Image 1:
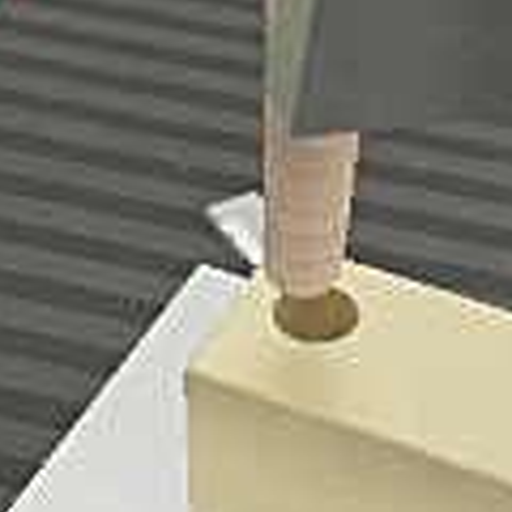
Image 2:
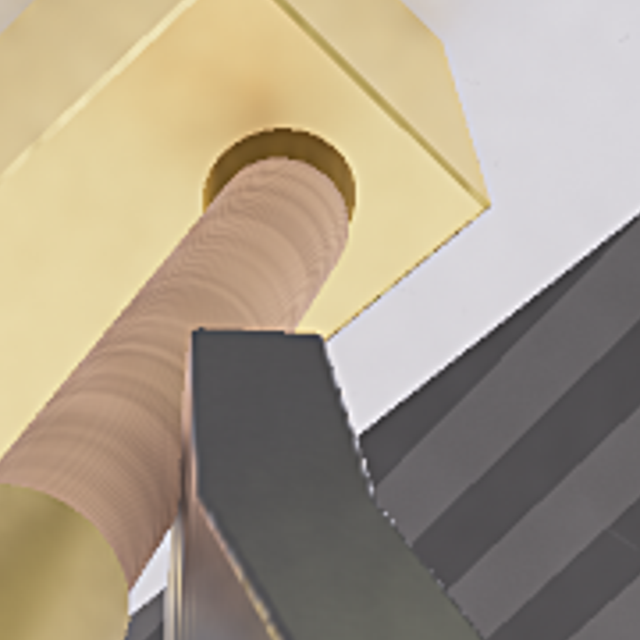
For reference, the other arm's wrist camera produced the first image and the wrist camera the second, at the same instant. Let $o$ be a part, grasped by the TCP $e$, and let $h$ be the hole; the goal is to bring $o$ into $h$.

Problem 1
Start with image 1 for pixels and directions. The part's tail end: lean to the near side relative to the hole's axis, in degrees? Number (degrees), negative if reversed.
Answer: 18

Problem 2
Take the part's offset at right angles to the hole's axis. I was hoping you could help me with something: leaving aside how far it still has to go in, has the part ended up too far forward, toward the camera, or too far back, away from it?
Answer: forward
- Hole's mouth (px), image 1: [315, 312]
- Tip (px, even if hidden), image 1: [302, 268]
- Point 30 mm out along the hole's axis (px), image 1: [328, 144]
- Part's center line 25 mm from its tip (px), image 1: [309, 161]
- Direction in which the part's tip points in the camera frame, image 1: [-0.02, 0.38, 0.93]
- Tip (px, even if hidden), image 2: [285, 219]
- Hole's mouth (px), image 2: [278, 199]
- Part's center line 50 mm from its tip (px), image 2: [113, 456]
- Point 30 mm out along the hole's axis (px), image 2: [299, 367]
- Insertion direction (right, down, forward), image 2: [0.06, -0.57, 0.82]
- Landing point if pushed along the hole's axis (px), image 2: [279, 171]
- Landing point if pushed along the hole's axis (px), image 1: [299, 317]

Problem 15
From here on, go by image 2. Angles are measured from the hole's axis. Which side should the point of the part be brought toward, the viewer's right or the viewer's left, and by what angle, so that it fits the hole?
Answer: The viewer's left, 15°

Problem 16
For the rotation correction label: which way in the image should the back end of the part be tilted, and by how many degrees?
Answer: Right, 15°
